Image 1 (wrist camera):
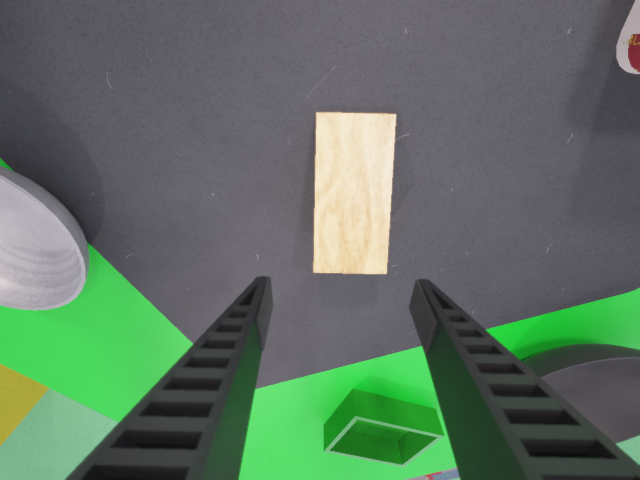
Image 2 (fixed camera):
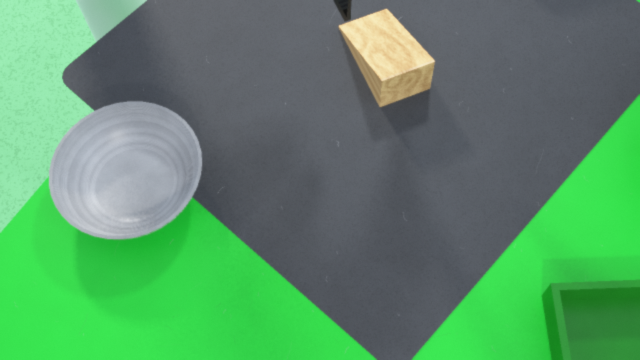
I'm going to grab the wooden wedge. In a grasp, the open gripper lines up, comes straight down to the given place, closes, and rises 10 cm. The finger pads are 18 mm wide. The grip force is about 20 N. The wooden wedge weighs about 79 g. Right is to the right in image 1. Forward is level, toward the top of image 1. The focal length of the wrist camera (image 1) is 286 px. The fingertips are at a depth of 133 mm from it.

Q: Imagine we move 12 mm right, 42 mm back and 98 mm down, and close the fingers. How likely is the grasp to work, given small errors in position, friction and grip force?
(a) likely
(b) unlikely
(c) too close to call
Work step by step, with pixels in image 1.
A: Open fingertips: [308, 248] and [386, 250]
Their height above the table: 10 mm
Way in: clear.
The fingers overlap it by 35 mm from their tips.
Width at the pads: 52 mm
Once gripped, the pads press on it head-on.
Weight: about 79 g
Center of mass: [350, 210], 35 mm horizontally from the middle of where it's gripped
The pads can hold that.
Answer: a

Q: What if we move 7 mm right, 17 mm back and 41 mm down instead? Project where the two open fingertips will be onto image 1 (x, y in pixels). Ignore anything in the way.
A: [296, 265] and [401, 267]

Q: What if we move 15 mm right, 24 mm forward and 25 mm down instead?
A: [305, 220] and [437, 223]
